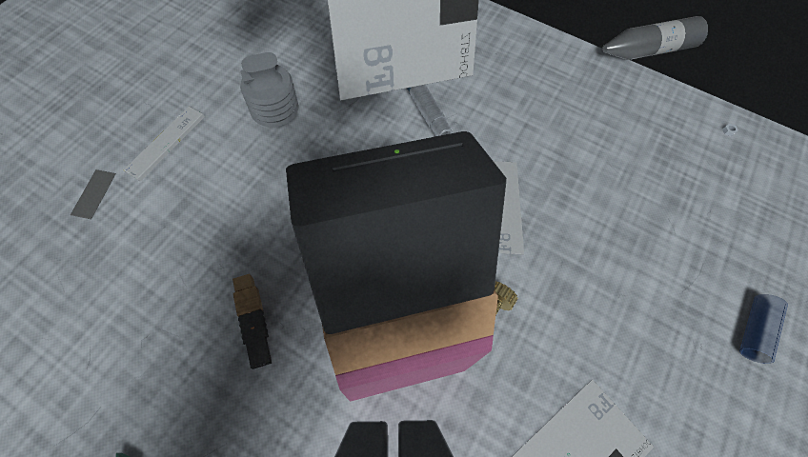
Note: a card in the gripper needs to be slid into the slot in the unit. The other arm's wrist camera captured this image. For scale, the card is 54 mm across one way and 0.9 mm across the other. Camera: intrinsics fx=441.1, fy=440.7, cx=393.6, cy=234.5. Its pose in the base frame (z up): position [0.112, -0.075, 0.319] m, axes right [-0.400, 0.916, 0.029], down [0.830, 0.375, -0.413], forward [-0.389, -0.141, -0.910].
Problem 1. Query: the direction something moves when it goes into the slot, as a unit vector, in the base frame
[0.33, 0.26, -0.91]
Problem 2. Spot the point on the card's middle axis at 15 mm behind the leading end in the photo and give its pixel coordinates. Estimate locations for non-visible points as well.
(407, 47)
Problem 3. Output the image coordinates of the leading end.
(408, 87)
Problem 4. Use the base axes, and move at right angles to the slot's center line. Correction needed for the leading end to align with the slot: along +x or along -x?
+x
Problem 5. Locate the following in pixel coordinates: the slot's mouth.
(399, 156)
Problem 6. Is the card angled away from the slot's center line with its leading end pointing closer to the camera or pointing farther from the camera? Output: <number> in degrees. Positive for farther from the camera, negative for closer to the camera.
0
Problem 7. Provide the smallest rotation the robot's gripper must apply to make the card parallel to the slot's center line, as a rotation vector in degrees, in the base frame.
[2, 1, 1]
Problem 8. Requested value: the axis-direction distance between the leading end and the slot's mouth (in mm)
26
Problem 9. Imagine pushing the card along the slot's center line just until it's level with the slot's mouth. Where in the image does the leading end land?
(412, 147)
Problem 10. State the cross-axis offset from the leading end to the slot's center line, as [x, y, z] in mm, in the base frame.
[8.0, -2.5, 2.2]
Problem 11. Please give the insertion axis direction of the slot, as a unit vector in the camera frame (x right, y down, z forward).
[0.08, 0.75, 0.66]
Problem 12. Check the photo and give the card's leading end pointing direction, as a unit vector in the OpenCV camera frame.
[0.04, 0.75, 0.66]
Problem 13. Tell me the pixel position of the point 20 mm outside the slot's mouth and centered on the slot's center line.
(395, 111)
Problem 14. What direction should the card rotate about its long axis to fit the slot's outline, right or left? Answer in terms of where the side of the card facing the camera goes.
left
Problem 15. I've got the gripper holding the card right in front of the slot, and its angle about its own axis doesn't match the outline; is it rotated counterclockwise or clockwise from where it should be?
It's rotated 6° counterclockwise from where it should be.
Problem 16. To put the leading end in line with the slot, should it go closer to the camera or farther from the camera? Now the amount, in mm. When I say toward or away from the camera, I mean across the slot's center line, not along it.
7 mm closer
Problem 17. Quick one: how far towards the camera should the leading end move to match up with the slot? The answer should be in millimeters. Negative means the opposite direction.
+7
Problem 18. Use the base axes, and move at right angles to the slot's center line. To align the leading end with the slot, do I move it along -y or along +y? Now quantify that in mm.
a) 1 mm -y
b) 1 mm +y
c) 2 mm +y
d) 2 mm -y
d
